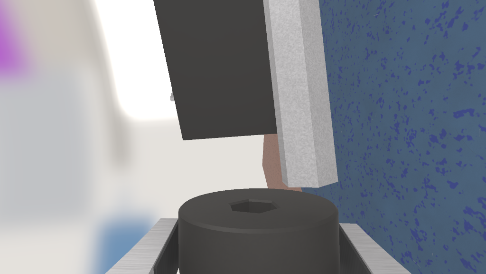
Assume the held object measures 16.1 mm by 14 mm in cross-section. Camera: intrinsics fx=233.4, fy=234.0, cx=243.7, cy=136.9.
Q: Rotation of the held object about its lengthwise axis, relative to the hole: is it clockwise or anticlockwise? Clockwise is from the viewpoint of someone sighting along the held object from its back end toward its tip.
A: clockwise
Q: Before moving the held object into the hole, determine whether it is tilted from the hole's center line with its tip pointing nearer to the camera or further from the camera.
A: further
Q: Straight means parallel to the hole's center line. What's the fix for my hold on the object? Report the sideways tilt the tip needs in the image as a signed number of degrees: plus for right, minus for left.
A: -5°
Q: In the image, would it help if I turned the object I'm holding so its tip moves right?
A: No
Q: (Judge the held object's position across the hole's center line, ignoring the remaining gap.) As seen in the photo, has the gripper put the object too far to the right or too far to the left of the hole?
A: It has put it too far to the right.
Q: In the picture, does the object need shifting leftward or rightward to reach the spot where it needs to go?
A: It needs shifting leftward.
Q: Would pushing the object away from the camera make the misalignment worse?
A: No
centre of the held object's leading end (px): (308, 181)
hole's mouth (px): (253, 205)
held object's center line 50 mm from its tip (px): (290, 12)
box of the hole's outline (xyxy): [230, 199, 277, 212]
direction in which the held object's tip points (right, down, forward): [0.11, 0.99, 0.00]
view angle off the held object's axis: 78°
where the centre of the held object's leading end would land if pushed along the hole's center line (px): (309, 220)
